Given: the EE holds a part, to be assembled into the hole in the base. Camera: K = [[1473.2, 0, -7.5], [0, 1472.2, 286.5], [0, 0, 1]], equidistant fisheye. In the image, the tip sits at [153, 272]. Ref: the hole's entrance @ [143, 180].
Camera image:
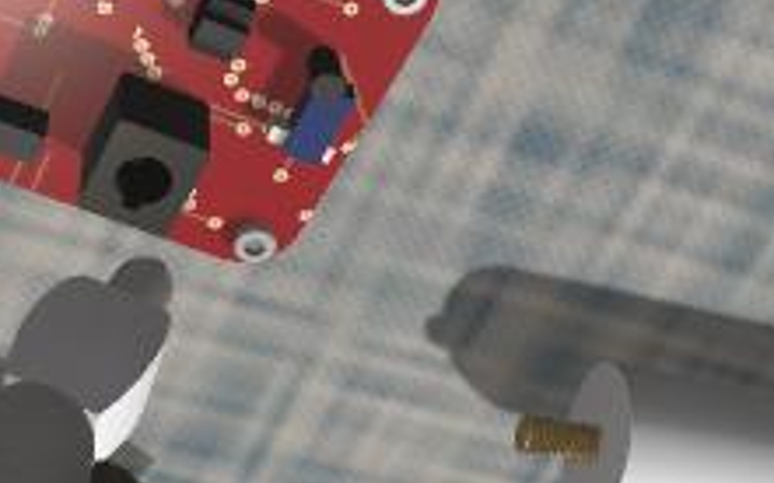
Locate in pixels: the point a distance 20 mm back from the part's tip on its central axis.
[83, 368]

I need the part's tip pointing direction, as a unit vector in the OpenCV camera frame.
[0.43, -0.48, 0.76]

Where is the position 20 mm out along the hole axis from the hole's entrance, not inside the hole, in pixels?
[138, 284]

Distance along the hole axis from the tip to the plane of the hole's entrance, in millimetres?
24 mm

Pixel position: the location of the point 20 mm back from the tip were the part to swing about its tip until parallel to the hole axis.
[148, 400]

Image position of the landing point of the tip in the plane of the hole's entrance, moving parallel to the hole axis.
[157, 148]

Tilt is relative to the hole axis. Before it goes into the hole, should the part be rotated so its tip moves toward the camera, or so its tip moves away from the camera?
It should be rotated so its tip moves toward the camera.

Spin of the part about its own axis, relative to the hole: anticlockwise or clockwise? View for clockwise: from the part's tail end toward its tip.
Anticlockwise

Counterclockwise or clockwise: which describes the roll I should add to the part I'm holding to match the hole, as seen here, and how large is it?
Clockwise, 10.1°.

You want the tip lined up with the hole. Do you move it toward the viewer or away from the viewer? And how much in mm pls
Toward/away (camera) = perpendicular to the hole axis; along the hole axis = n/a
5 mm away

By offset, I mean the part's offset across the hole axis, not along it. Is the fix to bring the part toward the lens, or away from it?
Away from the lens, 5 mm.

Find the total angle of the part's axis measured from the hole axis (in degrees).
20.7
